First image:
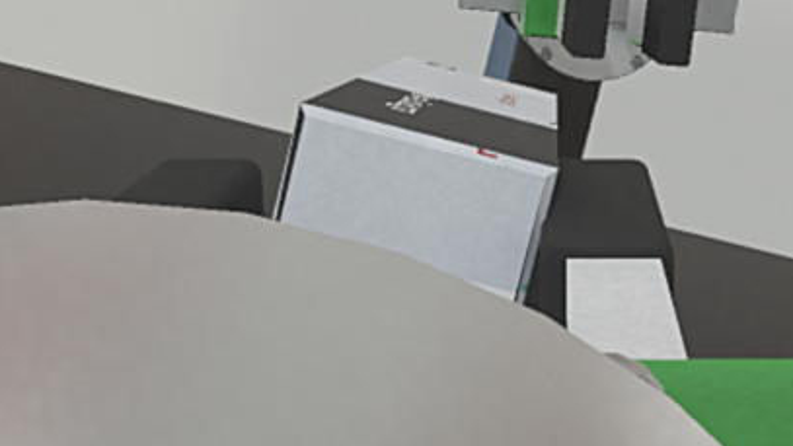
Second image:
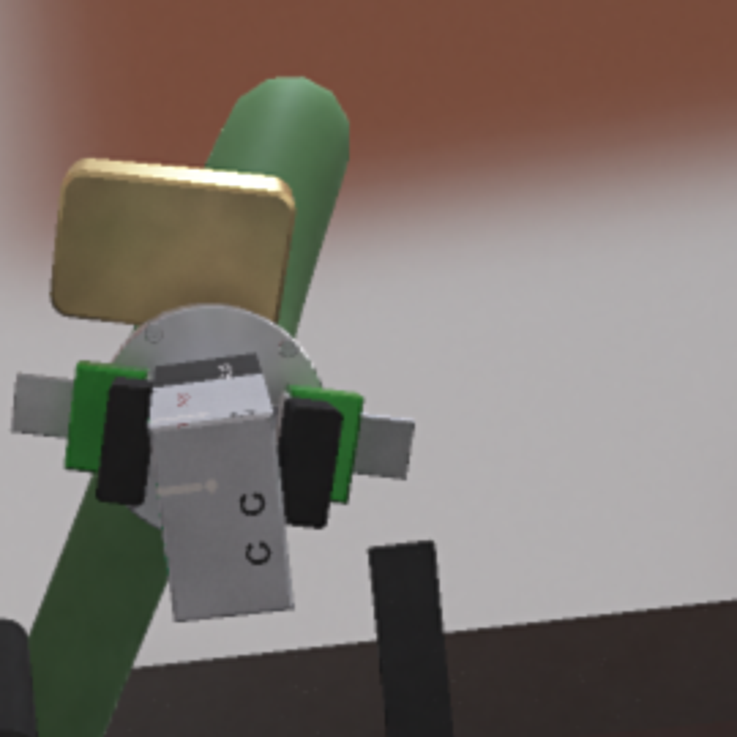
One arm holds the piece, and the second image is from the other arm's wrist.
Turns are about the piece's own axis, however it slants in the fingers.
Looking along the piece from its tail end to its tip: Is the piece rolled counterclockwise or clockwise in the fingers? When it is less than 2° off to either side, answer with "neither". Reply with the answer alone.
Clockwise
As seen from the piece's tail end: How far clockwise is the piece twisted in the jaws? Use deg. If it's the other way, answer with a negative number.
+15
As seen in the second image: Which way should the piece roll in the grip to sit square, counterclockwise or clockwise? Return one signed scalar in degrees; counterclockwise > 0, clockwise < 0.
-15
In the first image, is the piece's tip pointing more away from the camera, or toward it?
Away
